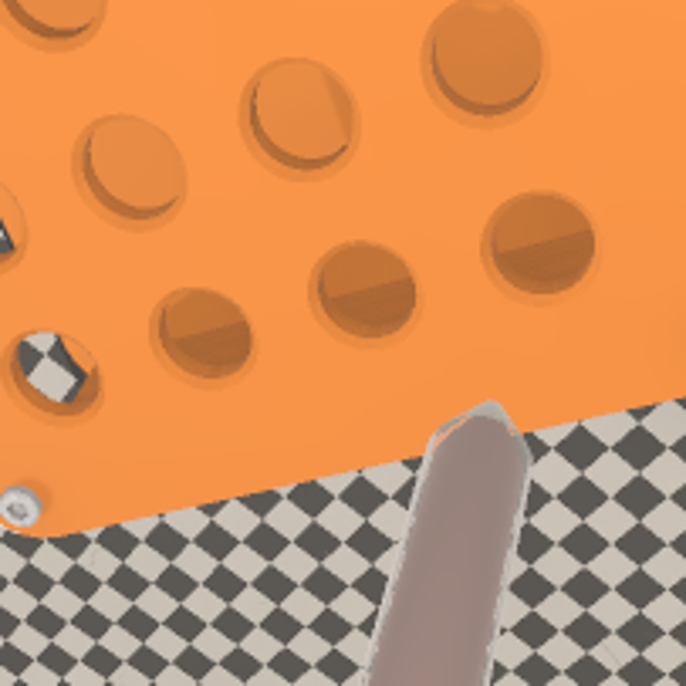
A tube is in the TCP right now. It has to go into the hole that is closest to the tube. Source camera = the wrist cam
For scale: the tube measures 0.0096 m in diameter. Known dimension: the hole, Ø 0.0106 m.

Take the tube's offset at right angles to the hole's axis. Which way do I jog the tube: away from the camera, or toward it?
toward

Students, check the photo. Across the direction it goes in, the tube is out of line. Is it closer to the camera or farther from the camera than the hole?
Farther

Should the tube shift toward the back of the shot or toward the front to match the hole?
Toward the front

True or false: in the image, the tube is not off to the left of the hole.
False

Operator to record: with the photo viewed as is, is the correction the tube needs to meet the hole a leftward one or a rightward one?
Rightward
